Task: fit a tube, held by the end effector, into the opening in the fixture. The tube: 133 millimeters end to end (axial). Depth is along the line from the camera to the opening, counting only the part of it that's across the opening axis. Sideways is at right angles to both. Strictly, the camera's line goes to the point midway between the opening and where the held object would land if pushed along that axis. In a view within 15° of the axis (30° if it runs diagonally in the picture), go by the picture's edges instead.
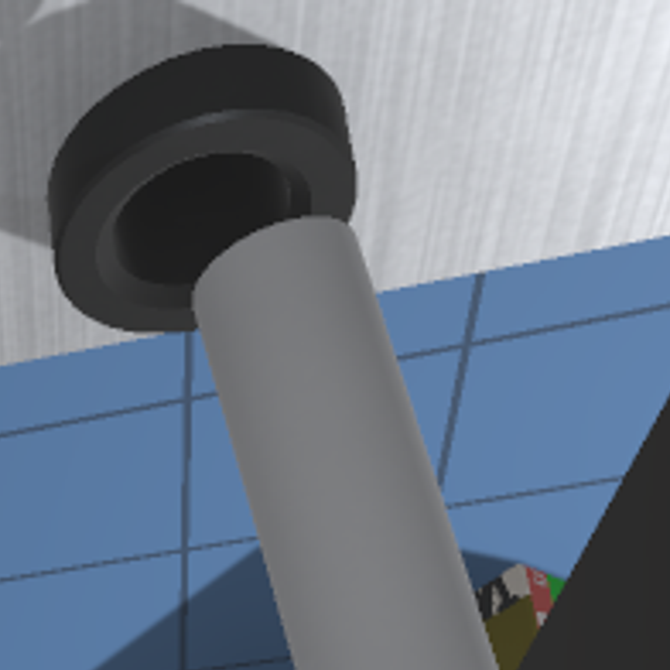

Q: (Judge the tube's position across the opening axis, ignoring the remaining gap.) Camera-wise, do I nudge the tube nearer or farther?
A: farther

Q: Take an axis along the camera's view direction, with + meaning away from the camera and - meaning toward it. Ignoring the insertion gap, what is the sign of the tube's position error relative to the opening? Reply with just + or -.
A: -

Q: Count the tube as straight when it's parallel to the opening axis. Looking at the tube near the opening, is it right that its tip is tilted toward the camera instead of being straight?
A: Yes

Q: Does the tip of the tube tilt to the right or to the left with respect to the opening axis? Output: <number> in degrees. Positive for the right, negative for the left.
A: -6

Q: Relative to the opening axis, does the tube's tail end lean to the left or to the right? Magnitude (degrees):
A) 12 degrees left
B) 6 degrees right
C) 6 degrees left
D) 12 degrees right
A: B

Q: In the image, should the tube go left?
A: Yes

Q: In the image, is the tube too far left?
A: No
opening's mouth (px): x=201, y=233
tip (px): x=273, y=274
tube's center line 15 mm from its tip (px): x=329, y=459
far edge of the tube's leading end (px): x=278, y=319
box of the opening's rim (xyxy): [114, 164, 292, 296]
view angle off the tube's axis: 54 degrees
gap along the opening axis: 10 mm
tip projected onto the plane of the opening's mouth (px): x=257, y=172
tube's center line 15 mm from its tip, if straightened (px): x=301, y=448
